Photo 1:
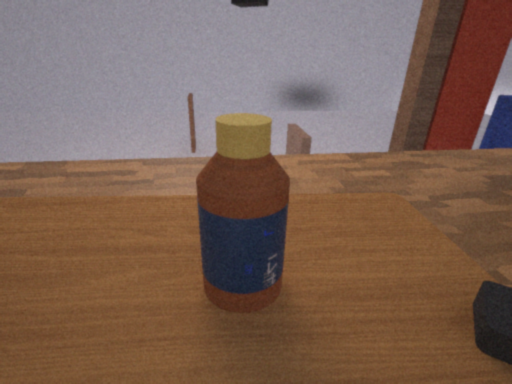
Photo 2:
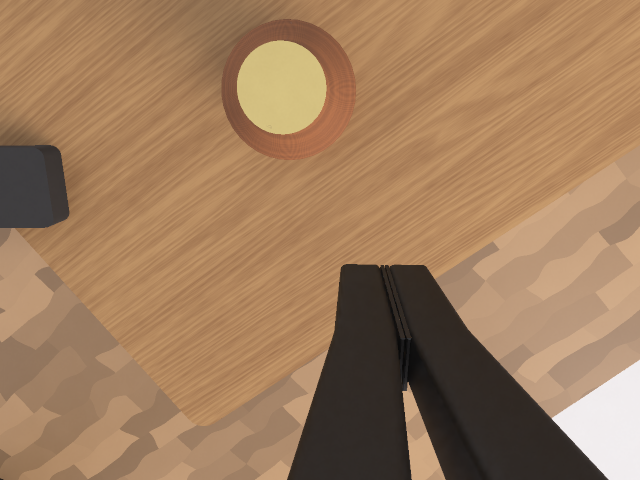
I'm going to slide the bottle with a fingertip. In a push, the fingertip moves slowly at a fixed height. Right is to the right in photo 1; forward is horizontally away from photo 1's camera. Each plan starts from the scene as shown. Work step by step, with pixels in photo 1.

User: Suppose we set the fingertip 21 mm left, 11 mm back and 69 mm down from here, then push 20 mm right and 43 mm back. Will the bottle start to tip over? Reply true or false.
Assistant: Center of mass: (243, 223)
Path: (215, 127) to (244, 148)
The push is 91 mm up, and the edge of the base is 25 mm past the center of mass.
Tipping takes table friction over about 0.3, and most tables have more.
Answer: true

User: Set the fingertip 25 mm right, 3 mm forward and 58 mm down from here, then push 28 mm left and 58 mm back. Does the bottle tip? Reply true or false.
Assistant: Center of mass: (243, 223)
Path: (285, 107) to (240, 128)
The push is 102 mm up, and the edge of the base is 25 mm past the center of mass.
Tipping takes table friction over about 0.2, and most tables have more.
Answer: true
